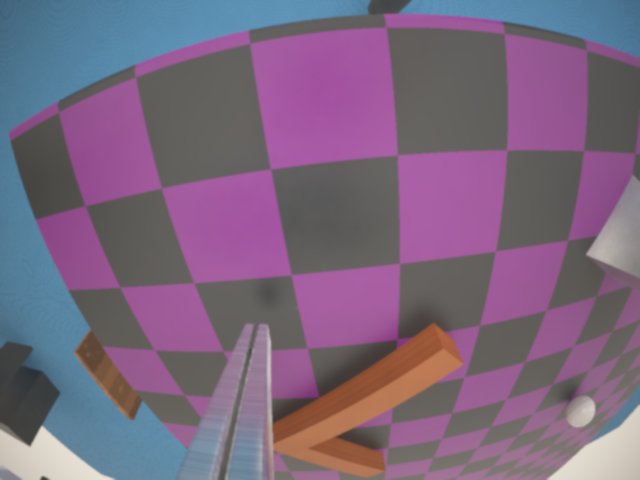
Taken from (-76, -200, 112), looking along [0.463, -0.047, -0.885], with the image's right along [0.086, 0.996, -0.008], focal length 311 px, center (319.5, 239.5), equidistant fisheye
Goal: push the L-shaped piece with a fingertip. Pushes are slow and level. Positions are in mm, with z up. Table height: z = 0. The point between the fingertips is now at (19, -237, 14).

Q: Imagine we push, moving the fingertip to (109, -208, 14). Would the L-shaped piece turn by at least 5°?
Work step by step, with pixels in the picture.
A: The push goes from (258, 332) to (334, 426).
In the picture, it goes mostly down.
The center of mass is at (345, 428). Projected to the push's height, it's at (345, 434).
The push's line passes through the center of mass.
Pushing down, through the center of mass, slides it with almost no turn.
Answer: No.

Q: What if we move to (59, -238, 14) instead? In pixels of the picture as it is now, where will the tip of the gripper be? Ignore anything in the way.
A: (272, 383)

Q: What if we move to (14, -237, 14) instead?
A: (256, 324)

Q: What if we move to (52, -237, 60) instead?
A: (260, 458)
